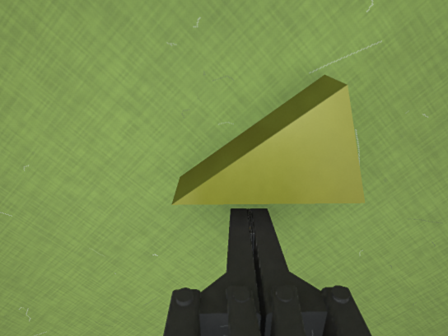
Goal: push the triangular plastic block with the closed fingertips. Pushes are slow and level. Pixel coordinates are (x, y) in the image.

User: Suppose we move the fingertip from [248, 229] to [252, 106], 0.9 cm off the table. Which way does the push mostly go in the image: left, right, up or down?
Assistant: up

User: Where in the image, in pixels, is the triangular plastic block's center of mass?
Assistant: [285, 156]

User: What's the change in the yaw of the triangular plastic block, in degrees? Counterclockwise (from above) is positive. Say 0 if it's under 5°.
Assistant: -60
